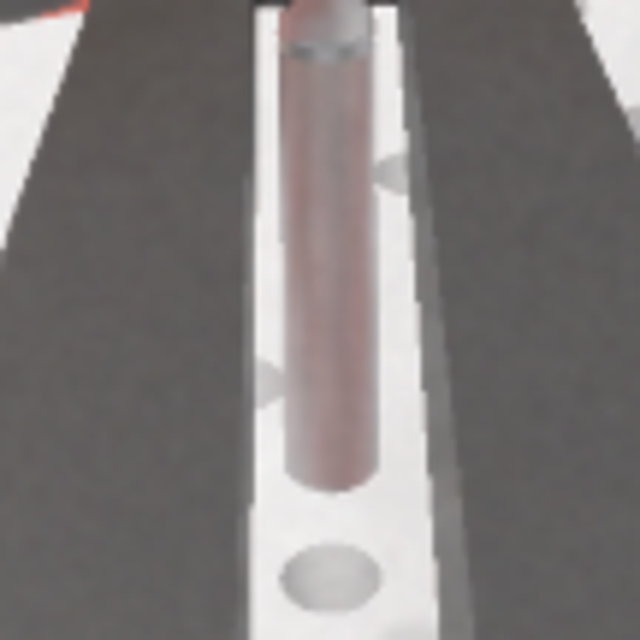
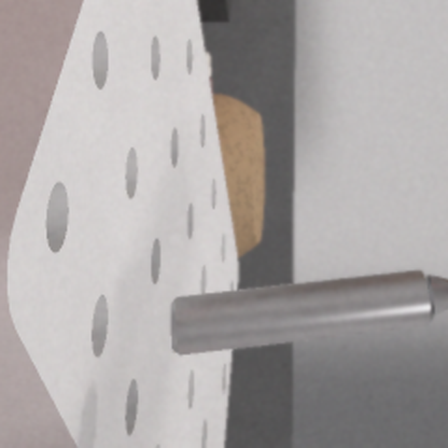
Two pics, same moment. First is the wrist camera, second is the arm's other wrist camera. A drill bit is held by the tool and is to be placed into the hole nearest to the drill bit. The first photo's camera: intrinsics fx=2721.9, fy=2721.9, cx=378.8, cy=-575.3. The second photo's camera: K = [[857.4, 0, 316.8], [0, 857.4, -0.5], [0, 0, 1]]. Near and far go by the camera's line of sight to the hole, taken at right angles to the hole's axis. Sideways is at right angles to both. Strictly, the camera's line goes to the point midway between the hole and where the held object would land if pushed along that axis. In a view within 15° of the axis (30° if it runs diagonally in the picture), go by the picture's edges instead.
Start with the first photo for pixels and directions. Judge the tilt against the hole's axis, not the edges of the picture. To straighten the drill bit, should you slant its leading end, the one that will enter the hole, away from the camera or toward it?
away
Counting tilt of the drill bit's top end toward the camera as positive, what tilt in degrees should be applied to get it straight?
8°
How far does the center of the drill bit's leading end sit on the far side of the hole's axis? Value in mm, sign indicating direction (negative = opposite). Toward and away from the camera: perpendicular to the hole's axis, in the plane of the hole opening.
0.0
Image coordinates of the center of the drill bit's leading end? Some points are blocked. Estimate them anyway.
[332, 472]
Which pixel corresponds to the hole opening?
[330, 577]
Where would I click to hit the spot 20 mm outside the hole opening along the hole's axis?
[327, 330]
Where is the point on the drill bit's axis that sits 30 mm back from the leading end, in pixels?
[326, 54]
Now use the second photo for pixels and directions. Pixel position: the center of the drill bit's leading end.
[172, 326]
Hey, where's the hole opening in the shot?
[100, 325]
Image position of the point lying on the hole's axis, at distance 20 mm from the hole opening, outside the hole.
[267, 324]
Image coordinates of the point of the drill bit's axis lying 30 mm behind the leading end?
[418, 298]
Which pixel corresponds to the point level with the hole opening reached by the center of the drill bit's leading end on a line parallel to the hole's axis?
[100, 326]
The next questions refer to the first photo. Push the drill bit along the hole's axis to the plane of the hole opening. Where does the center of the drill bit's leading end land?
[333, 577]
